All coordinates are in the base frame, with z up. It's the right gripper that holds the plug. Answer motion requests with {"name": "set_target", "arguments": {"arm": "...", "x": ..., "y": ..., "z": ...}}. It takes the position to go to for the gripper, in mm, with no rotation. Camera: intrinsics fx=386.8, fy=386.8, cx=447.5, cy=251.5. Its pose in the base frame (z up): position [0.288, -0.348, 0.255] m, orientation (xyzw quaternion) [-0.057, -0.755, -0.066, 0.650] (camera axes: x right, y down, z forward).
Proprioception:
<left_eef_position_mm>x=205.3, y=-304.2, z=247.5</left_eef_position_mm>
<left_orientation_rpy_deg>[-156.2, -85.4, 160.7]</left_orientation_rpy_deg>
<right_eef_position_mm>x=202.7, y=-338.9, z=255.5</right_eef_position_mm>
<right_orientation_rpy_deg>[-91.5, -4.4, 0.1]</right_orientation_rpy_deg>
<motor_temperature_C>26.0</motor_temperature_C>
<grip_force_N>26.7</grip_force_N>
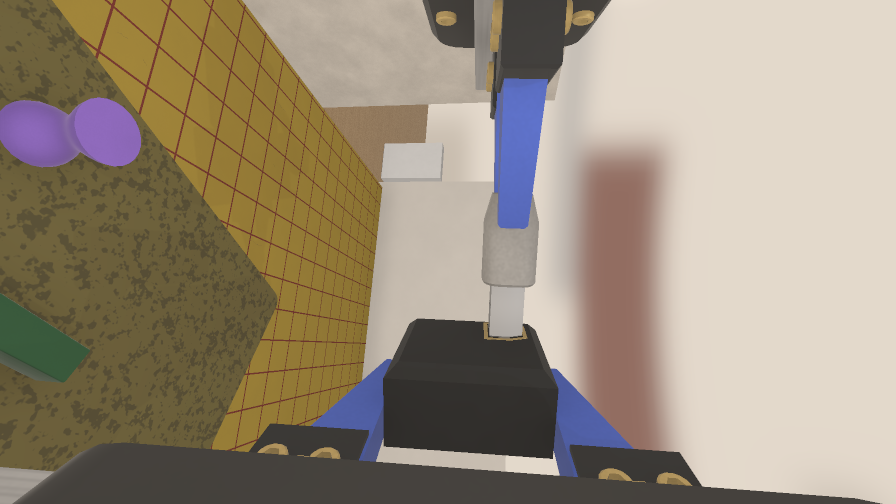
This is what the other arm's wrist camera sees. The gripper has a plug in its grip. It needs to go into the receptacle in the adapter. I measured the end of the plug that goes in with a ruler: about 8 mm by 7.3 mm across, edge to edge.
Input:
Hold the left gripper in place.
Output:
{"name": "set_target", "arguments": {"arm": "left", "x": 205.3, "y": -304.2, "z": 247.5}}
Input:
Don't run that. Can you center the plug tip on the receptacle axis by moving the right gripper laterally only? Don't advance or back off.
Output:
{"name": "set_target", "arguments": {"arm": "right", "x": 202.7, "y": -338.9, "z": 255.5}}
